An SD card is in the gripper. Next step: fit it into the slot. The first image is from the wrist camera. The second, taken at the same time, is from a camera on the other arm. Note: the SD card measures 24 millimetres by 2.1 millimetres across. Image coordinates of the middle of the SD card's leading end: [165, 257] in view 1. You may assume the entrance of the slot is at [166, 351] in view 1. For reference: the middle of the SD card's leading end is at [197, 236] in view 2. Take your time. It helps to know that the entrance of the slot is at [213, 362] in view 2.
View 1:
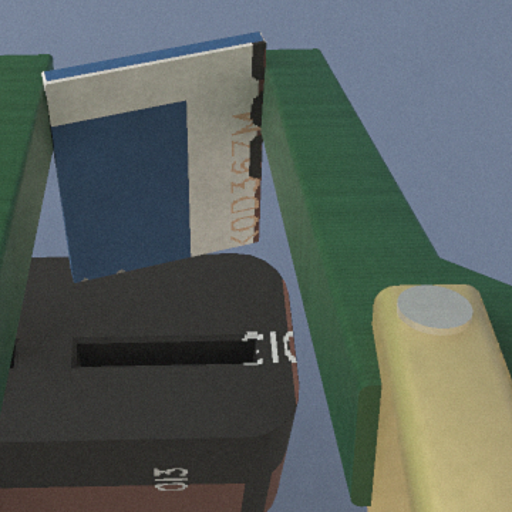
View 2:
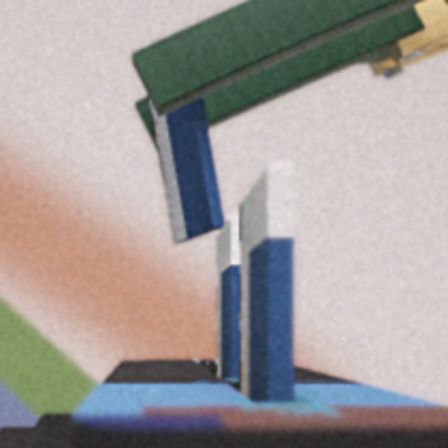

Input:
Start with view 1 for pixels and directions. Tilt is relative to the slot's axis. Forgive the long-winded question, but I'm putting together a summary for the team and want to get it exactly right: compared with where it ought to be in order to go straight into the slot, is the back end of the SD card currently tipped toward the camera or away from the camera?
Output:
Away
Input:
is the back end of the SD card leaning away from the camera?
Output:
yes
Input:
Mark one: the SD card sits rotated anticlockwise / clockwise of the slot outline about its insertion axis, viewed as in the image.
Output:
anticlockwise
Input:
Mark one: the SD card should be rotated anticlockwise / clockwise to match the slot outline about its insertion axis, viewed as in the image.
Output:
clockwise
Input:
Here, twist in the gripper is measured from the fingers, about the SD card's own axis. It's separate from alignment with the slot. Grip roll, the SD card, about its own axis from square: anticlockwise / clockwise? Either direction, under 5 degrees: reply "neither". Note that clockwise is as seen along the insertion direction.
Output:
Anticlockwise
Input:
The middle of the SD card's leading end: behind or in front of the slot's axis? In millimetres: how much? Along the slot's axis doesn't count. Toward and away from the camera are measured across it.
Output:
3 mm behind
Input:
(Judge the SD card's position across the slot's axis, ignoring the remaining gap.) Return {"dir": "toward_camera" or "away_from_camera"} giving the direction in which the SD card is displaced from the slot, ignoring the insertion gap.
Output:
{"dir": "away_from_camera"}
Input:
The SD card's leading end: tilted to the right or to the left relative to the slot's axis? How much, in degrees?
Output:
1 degree right
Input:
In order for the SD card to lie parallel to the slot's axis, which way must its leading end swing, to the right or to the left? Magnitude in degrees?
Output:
1 degree left
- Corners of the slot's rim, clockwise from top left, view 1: [76, 341], [255, 338], [257, 361], [75, 364]
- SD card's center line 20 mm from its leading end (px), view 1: [159, 140]
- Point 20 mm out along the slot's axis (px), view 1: [165, 279]
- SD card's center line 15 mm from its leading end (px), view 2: [182, 149]
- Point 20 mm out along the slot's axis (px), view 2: [213, 243]
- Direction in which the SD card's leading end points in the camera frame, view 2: [0.17, 0.98, 0.08]
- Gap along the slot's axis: 21 mm
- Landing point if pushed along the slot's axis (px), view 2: [197, 362]
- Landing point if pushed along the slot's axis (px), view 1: [167, 334]
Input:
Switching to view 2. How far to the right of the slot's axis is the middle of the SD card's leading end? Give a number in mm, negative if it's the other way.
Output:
-3
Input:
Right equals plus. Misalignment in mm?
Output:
-3 mm
